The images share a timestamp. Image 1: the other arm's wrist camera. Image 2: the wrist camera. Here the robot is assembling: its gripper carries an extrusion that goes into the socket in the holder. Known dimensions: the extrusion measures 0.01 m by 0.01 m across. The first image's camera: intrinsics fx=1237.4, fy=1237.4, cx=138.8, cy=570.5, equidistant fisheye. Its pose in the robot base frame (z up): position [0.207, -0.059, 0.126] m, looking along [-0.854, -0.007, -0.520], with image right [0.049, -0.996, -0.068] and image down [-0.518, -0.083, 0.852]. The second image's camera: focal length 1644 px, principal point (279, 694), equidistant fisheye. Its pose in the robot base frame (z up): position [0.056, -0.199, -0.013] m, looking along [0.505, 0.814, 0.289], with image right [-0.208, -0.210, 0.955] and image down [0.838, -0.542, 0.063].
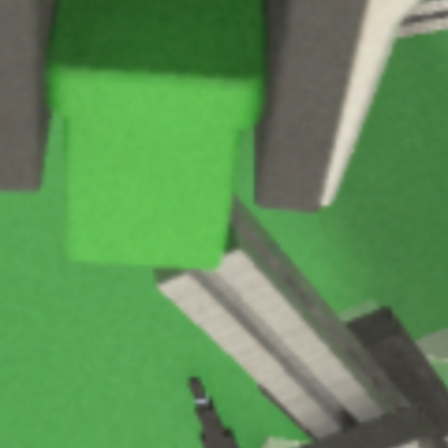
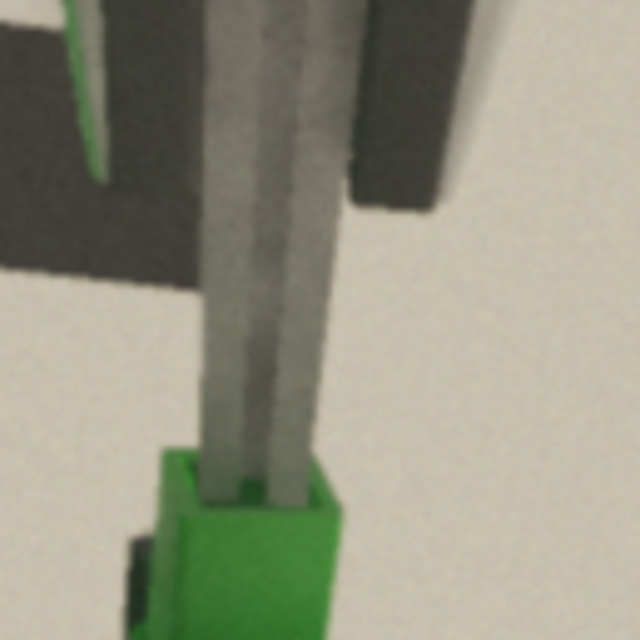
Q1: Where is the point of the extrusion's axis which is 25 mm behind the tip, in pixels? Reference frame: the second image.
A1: (266, 289)

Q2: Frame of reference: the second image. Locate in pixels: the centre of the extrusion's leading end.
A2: (255, 458)

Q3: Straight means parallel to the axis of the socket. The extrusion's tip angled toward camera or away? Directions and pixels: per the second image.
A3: away

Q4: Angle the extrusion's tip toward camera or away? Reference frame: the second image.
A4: toward

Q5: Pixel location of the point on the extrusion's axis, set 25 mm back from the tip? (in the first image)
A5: (282, 329)

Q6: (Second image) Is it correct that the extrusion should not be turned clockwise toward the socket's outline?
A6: Yes

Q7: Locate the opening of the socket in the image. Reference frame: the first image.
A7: (146, 206)

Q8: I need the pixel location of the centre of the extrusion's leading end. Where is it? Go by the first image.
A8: (189, 231)

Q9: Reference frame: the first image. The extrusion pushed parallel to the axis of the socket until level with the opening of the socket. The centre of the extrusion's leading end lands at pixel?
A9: (193, 203)

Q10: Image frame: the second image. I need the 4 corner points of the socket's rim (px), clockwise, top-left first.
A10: (186, 455), (294, 456), (317, 505), (203, 504)

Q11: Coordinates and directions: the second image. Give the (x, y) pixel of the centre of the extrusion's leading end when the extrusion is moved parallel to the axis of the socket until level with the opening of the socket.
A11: (250, 501)

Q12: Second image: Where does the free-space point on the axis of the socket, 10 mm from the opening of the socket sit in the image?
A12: (260, 385)

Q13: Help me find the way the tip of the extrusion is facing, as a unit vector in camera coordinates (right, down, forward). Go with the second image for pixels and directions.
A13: [-0.05, 0.42, 0.90]

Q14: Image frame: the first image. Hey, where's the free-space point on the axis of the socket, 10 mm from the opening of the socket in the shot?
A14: (142, 266)

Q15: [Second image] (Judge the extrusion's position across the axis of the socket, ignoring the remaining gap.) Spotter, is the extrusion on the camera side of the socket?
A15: Yes

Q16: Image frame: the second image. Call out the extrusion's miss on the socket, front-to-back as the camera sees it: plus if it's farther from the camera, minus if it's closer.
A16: -4.9 mm

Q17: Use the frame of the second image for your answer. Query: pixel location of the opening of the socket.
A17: (250, 479)

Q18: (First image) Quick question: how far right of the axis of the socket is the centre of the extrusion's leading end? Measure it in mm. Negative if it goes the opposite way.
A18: +4.8

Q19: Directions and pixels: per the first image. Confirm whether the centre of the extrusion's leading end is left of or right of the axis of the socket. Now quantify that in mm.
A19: 4.8 mm right
